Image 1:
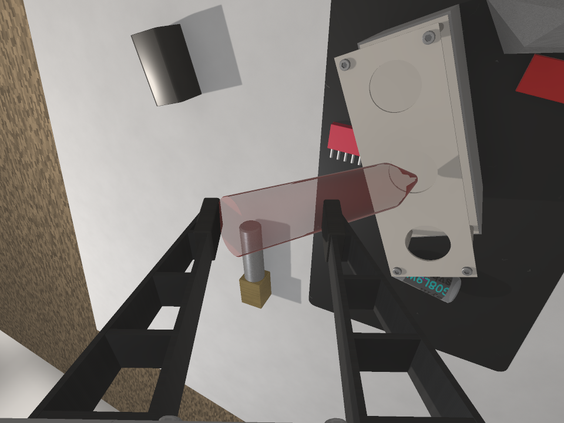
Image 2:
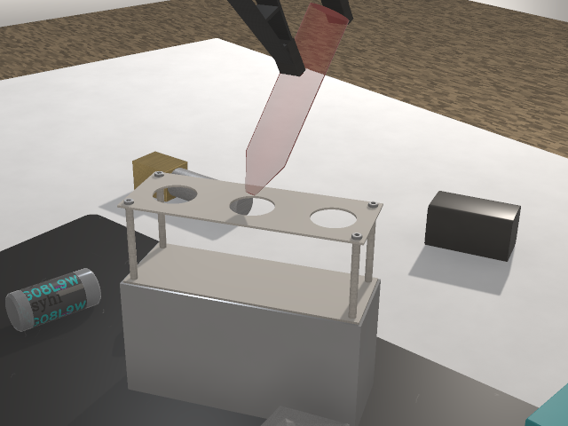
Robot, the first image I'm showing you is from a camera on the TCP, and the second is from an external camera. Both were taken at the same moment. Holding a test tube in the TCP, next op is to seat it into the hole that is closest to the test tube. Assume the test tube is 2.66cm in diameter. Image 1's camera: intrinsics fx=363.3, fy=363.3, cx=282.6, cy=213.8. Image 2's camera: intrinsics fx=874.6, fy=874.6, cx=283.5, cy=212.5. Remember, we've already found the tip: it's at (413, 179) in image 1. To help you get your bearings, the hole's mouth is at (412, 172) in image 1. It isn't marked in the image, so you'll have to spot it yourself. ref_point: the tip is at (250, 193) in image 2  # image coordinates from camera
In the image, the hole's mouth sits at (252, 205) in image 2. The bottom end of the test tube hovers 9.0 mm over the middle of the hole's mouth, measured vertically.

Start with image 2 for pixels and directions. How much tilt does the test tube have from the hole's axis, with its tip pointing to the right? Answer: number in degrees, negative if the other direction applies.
-23.7
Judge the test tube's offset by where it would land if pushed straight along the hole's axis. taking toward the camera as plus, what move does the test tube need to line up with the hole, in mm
-1.3 mm
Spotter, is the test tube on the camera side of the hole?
Yes
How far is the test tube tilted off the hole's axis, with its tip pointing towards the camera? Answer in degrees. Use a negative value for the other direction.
19.9
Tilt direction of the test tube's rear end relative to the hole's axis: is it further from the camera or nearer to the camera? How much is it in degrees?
19.9° further
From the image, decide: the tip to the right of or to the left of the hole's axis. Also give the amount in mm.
1.2 mm left
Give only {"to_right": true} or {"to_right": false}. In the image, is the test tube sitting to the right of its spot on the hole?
{"to_right": false}
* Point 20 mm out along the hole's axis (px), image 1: (407, 186)
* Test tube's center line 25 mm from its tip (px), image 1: (385, 186)
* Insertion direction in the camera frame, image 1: [0.43, -0.49, 0.76]
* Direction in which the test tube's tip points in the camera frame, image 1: [0.82, -0.22, 0.53]
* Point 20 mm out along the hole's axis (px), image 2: (252, 176)
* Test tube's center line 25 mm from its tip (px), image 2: (266, 157)
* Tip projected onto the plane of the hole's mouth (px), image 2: (250, 206)
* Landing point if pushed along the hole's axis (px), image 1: (415, 173)
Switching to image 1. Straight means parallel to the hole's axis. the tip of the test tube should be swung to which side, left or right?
left
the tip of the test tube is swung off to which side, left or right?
right
